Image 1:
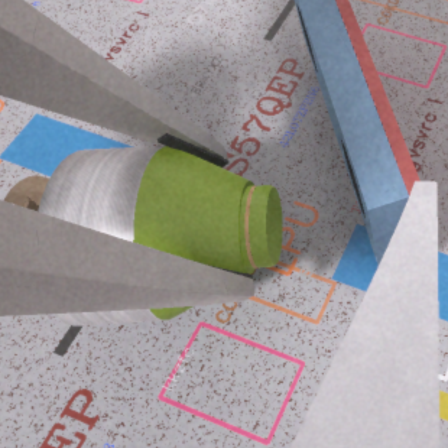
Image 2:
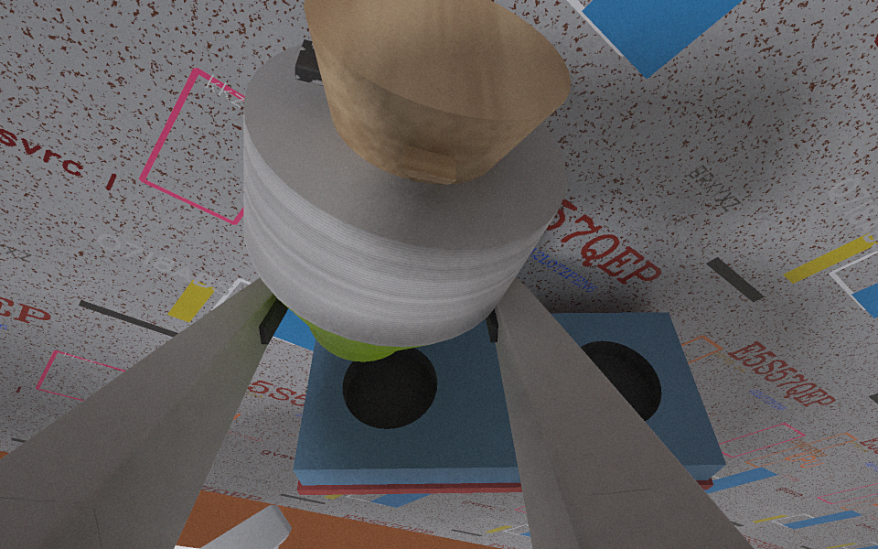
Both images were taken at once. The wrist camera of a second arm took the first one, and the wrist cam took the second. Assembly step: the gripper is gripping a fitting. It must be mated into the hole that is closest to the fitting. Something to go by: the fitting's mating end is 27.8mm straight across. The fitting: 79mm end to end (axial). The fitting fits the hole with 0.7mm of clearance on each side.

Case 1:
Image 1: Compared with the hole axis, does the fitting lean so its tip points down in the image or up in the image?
down
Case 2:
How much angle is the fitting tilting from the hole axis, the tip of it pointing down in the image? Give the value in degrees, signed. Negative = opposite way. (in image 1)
+14
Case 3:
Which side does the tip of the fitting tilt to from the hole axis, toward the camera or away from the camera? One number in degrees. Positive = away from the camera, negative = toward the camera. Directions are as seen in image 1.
-7
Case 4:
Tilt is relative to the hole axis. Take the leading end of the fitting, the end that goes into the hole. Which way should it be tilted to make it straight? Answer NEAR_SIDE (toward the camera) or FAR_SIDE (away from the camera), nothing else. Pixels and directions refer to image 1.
FAR_SIDE
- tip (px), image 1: (274, 225)
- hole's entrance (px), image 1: (353, 178)
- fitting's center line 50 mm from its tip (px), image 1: (125, 233)
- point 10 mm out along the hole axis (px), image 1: (325, 187)
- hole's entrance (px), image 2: (390, 383)
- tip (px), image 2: (359, 317)
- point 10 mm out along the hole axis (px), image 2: (387, 366)
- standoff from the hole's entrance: 30.0 mm
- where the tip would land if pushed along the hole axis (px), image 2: (370, 373)
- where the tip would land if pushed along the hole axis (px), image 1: (359, 198)
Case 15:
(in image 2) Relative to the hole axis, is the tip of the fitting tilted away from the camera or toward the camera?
away
